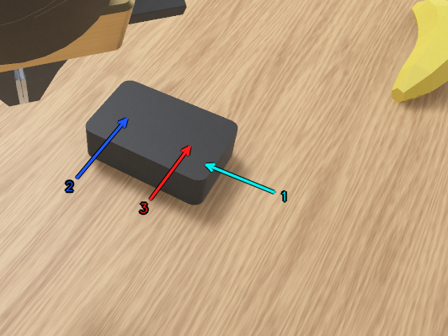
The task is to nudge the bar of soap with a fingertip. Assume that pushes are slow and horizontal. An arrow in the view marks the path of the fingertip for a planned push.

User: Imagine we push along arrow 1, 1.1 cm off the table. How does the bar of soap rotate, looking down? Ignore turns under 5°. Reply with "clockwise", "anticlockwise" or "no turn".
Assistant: no turn
